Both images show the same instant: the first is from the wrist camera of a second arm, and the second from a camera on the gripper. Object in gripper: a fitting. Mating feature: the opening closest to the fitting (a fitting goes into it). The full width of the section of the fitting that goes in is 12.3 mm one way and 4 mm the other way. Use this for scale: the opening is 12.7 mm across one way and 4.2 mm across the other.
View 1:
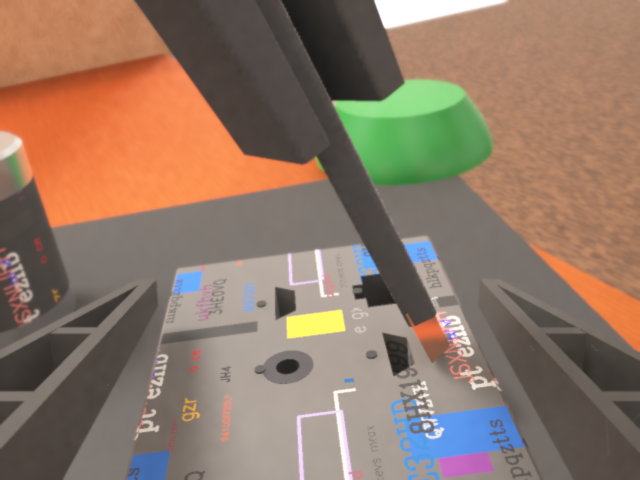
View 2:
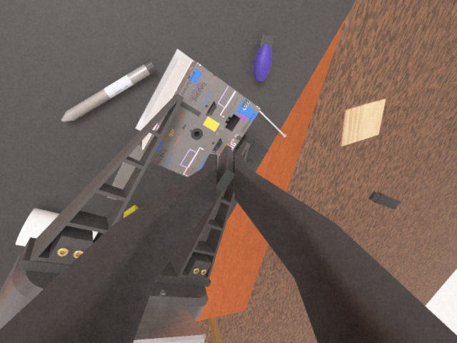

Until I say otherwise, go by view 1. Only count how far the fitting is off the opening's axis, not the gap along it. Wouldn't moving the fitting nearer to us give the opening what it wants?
Yes

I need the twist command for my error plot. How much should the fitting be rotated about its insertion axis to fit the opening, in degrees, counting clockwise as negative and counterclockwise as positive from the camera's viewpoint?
-2.1°

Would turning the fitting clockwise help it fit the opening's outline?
Yes.

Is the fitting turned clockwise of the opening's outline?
No.

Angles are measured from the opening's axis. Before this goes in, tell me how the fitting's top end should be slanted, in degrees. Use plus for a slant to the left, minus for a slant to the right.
-19.3°

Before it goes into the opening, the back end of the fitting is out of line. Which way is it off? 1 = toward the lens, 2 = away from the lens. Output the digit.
1

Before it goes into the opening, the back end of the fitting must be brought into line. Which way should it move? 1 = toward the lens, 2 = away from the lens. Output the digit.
2

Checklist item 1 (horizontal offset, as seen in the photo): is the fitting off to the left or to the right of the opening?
Right

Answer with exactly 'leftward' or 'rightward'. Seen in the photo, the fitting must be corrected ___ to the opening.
leftward
